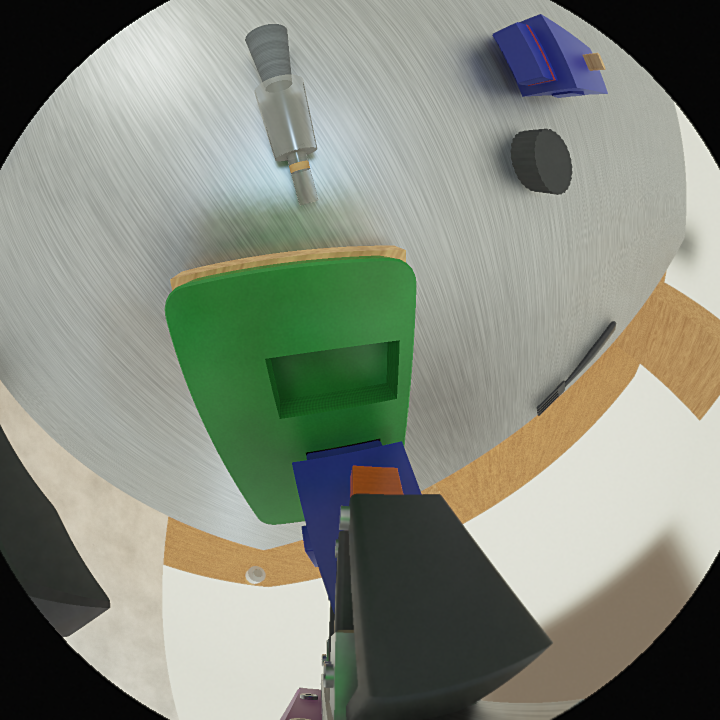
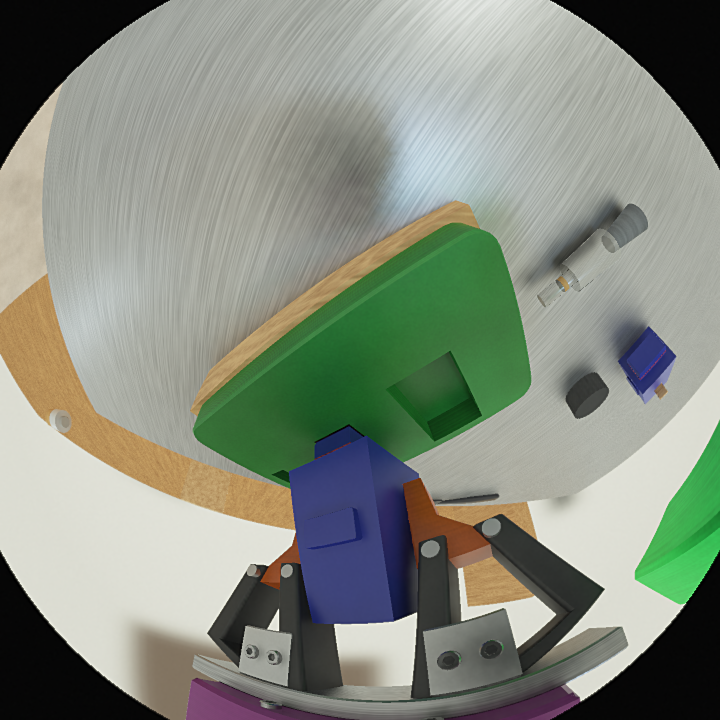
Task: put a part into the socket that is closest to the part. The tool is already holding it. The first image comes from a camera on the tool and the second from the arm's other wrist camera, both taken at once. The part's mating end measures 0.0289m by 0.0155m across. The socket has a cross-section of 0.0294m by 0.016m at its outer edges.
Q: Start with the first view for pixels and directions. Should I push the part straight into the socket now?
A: Yes. It's lined up and straight, so slide it straight in.

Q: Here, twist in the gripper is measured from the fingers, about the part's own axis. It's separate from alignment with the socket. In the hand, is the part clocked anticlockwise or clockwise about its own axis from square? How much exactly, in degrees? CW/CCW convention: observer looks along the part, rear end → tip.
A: Anticlockwise, 9.3°
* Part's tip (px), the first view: [344, 459]
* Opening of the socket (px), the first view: [345, 459]
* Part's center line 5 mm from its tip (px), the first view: [347, 469]
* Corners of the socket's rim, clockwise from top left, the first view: [305, 452], [380, 438], [379, 463], [312, 477]
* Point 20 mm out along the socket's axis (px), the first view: [357, 499]
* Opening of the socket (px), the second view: [355, 449]
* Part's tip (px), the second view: [354, 450]
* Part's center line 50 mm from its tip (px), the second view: [374, 581]
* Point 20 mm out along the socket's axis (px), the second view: [361, 496]
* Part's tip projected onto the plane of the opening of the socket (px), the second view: [354, 449]
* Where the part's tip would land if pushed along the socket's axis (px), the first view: [344, 459]
